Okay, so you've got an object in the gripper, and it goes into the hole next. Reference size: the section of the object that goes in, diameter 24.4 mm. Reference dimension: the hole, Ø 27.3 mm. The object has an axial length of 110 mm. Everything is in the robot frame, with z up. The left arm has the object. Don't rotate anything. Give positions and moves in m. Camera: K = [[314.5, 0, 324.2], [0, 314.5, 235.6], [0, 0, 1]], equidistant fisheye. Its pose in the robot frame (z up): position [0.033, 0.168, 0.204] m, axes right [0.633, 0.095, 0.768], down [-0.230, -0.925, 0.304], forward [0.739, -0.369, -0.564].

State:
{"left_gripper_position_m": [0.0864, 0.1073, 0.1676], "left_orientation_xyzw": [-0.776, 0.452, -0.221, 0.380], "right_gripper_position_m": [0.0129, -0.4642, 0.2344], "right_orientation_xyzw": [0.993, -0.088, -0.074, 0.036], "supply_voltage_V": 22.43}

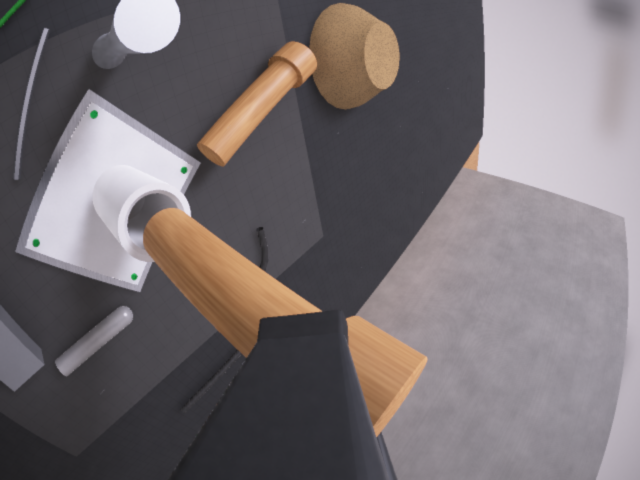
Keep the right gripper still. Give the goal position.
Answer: [0.0129, -0.4642, 0.2344]
